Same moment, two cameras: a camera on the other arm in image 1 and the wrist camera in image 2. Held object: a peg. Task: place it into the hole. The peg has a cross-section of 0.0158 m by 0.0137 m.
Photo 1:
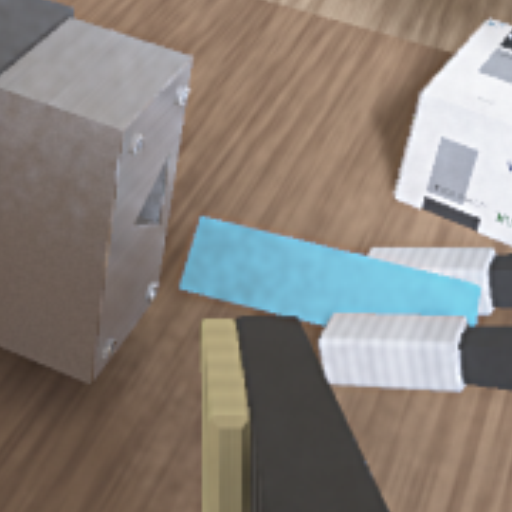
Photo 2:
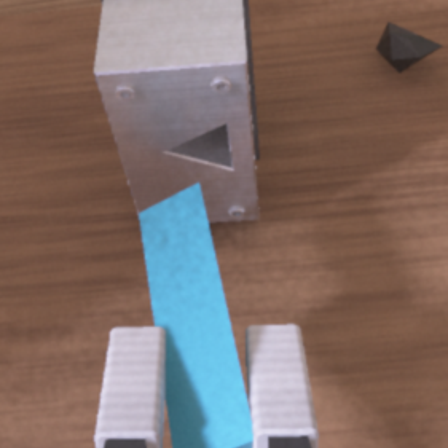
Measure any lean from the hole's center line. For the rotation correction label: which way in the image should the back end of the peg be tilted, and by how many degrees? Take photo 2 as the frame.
Left, 10°

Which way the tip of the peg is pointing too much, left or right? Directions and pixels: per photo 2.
It points too much to the left.

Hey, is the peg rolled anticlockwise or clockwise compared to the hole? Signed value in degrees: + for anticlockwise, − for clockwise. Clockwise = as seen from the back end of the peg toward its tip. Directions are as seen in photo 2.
-5

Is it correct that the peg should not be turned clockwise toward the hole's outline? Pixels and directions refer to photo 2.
Yes

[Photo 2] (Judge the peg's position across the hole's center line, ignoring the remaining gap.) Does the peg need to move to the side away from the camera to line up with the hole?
No

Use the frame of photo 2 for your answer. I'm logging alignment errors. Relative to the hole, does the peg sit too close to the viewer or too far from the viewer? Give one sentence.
It sits too far from the viewer.

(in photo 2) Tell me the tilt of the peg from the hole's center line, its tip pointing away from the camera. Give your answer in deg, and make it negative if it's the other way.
1

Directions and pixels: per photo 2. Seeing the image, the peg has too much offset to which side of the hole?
The left

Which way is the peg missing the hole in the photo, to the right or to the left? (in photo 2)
It's missing it to the left.
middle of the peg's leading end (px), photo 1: (189, 263)
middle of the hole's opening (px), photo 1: (154, 201)
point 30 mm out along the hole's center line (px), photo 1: (300, 254)
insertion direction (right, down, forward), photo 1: [-0.89, -0.31, 0.32]
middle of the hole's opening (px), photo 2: (208, 149)
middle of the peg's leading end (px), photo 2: (179, 206)
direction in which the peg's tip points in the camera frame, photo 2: [-0.18, -0.70, 0.69]
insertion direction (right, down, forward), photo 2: [-0.01, -0.73, 0.69]
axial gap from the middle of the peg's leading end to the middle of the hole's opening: 11 mm
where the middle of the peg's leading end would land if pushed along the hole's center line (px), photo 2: (180, 165)
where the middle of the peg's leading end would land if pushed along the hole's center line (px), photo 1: (135, 242)

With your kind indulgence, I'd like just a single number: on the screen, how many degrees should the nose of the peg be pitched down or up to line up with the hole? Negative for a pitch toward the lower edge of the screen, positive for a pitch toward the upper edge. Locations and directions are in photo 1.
+6°

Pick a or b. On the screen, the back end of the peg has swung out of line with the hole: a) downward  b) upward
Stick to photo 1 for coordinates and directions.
b
